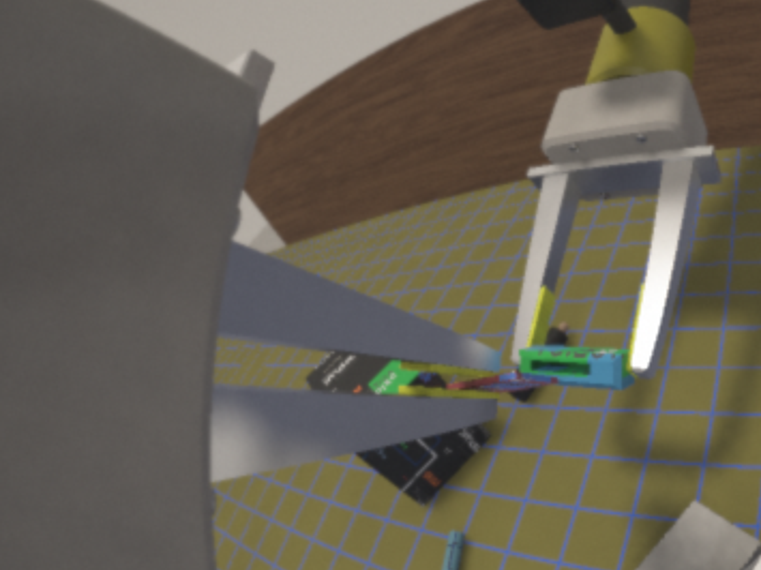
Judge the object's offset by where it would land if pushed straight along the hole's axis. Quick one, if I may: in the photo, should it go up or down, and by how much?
Up, 2.6 mm

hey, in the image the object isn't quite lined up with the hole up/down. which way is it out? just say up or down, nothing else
down

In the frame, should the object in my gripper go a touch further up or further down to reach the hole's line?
up

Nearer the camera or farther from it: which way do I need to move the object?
Nearer the camera.

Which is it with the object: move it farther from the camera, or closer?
Move it closer to the camera, 3.3 mm.

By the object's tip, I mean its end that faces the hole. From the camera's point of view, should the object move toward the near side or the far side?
Toward the near side.

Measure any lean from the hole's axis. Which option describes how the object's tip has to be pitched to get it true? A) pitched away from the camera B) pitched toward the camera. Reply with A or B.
B

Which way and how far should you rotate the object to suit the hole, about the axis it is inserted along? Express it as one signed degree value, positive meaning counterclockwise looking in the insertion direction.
-12.6°

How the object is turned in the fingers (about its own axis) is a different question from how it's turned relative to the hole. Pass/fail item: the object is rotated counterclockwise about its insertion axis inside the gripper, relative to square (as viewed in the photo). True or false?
True

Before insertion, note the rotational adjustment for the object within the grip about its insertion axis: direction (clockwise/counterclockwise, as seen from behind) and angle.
Clockwise, 12.6°

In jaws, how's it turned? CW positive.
-12.6°

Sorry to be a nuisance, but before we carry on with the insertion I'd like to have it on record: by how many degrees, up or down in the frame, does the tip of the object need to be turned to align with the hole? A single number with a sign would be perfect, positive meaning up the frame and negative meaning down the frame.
+10.1°
